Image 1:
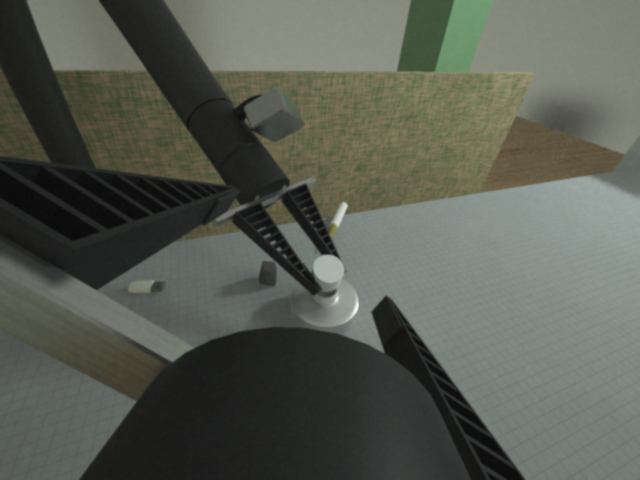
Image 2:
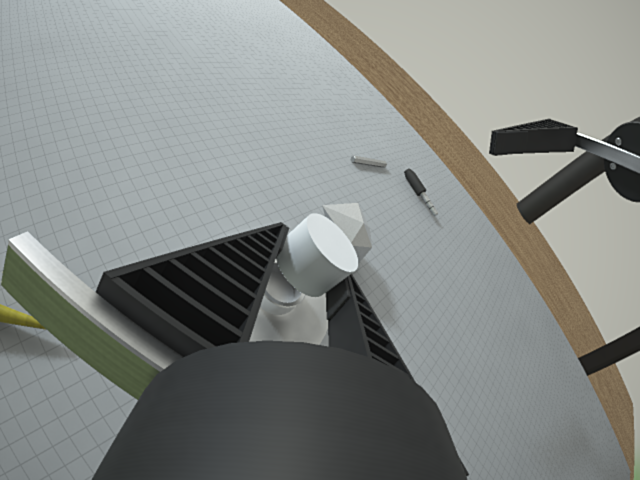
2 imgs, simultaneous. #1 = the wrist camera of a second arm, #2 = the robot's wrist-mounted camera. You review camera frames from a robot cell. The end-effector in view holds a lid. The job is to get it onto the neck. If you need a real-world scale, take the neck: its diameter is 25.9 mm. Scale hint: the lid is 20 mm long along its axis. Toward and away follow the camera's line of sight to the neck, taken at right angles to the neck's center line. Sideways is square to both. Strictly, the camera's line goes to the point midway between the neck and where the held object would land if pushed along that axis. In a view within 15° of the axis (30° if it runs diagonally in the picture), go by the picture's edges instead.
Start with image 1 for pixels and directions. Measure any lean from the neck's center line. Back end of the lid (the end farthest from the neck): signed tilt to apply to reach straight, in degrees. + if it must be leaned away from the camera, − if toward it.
16°
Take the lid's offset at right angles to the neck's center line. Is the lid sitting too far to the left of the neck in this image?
Yes
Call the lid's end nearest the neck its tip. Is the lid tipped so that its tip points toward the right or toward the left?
Its tip points toward the left.
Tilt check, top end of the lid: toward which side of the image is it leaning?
Right
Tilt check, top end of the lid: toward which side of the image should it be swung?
Left
